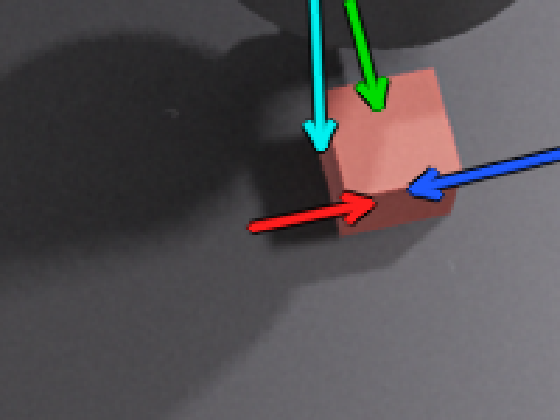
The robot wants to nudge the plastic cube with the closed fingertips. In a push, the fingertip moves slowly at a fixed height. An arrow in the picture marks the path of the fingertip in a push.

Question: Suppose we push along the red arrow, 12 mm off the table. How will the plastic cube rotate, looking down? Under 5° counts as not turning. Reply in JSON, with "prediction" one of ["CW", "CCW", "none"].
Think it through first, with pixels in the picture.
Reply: The push goes from [253, 227] to [369, 203].
In the picture, it goes mostly right.
The center of mass is at [386, 153].
The push's line passes below the center of mass.
Pushing right, below the center of mass, turns it counterclockwise.
Answer: {"prediction": "CCW"}
